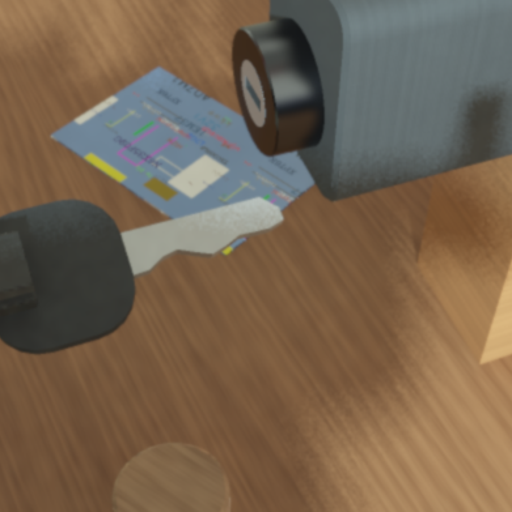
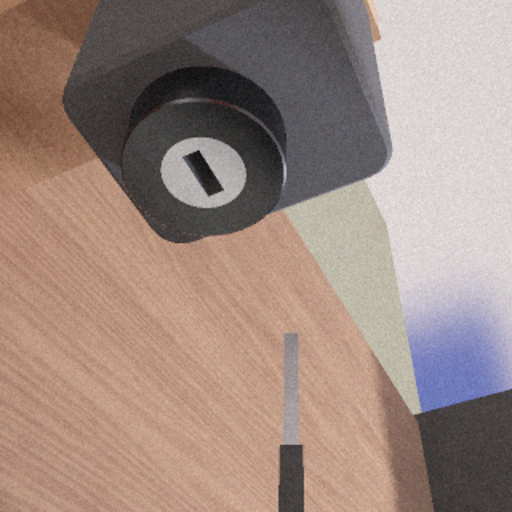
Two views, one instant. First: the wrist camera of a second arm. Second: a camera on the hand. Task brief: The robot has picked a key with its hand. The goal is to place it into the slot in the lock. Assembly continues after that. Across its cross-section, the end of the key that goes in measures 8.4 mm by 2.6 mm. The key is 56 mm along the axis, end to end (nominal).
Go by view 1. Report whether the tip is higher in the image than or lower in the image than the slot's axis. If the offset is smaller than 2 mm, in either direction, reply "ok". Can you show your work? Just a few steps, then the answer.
Tip at (280, 215), slot at (253, 93)
Gap along the axis ≈ 7.7 mm
Pushed straight in, it lands at (317, 205)
Its miss has a component of 123.9 px toward the bottom of the picture
Scale that way ≈ 4.98 px/mm
Offset = 123.9 / 4.98 = 24.9 mm
=> Lower
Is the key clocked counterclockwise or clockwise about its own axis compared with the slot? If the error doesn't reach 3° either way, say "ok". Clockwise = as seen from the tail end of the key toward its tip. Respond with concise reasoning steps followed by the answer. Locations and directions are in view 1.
Across its tip, its midline runs from (277, 209) to (282, 221)
Matched to the slot, that would run from (277, 211) to (282, 220)
So it's rolled about 24° clockwise
=> Clockwise
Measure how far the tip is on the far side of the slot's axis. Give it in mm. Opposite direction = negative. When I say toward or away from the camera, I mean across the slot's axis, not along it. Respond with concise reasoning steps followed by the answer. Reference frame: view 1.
View 1: tip at (280, 215), slot at (253, 93)
View 2: tip at (291, 336), slot at (203, 173)
Let g be the gap along the axis, d the offset away from view 1's camera, and s the offset downward in view 1
s ≈ 24.9 mm
In view 1 it looks 0.2 mm out along the axis: 0.96 g + 0.27 d - 0.02 s = 0.2
In view 2 it looks 20.5 mm across the axis (right is positive): -0.98 d - 0.19 s = 20.5
Solving: g = 8.0 mm, d = -25.7 mm
=> -25.7
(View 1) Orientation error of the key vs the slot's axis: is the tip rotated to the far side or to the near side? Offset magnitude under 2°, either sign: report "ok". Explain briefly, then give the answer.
If it were straight, the key would be seen about 75° from end-on
It's seen about 75° from end-on
Its tail end leans 75 - 75 = 0°
=> ok
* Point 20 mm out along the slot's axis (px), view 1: (162, 114)
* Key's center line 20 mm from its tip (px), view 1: (178, 242)
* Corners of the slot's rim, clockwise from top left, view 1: (245, 75), (260, 100), (260, 112), (245, 87)
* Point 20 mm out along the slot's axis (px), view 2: (194, 251)
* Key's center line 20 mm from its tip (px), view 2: (291, 420)
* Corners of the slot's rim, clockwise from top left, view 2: (182, 156), (199, 149), (224, 190), (208, 196)
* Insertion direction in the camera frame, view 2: [-0.01, -0.72, 0.70]
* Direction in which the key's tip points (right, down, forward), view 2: [0.00, -0.72, 0.70]
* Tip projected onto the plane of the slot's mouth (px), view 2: (290, 308)
